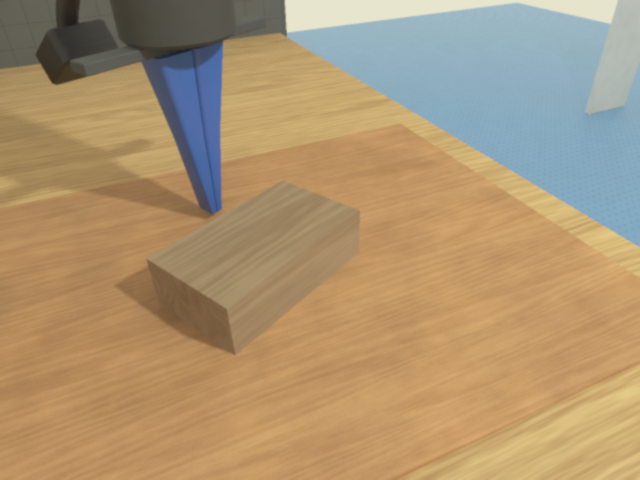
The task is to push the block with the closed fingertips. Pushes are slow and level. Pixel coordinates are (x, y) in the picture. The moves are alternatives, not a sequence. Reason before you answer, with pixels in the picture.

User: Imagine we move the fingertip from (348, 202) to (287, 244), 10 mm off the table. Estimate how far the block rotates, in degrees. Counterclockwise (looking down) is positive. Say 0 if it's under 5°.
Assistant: Center of mass: (262, 255)
Looking along the push, its line passes 1 mm right of the center of mass.
That leaves almost no lever to turn it.
Answer: 0

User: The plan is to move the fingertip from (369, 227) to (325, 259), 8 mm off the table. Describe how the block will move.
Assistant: Center of mass: (262, 255)
Looking along the push, its line passes 24 mm left of the center of mass.
Pushing on the left turns it clockwise.
Answer: It slides, and turns clockwise by about 10° (seen from above).

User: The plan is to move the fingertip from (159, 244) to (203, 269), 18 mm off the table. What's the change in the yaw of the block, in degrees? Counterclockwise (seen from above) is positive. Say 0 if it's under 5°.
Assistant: Center of mass: (262, 255)
Looking along the push, its line passes 31 mm right of the center of mass.
Pushing on the right turns it counterclockwise.
Answer: 17

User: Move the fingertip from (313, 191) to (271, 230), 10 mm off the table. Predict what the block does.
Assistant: Center of mass: (262, 255)
Looking along the push, its line passes 14 mm right of the center of mass.
Pushing on the right turns it counterclockwise.
Answer: It slides, and turns counterclockwise by about 5° (seen from above).

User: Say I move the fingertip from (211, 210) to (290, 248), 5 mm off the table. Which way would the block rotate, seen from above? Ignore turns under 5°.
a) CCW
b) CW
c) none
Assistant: Center of mass: (262, 255)
Looking along the push, its line passes 25 mm left of the center of mass.
Pushing on the left turns it clockwise.
Answer: b

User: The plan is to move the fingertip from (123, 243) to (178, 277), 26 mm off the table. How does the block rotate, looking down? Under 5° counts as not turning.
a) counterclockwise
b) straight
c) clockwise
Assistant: Center of mass: (262, 255)
Looking along the push, its line passes 49 mm right of the center of mass.
Pushing on the right turns it counterclockwise.
Answer: a

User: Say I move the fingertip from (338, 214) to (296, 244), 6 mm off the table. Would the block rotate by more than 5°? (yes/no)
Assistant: Center of mass: (262, 255)
The line of the push goes through the center of mass.
That leaves almost no lever to turn it.
Answer: no

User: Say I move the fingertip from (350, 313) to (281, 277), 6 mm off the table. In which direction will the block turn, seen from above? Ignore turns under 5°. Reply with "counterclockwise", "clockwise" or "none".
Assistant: Center of mass: (262, 255)
The line of the push goes through the center of mass.
That leaves almost no lever to turn it.
Answer: none
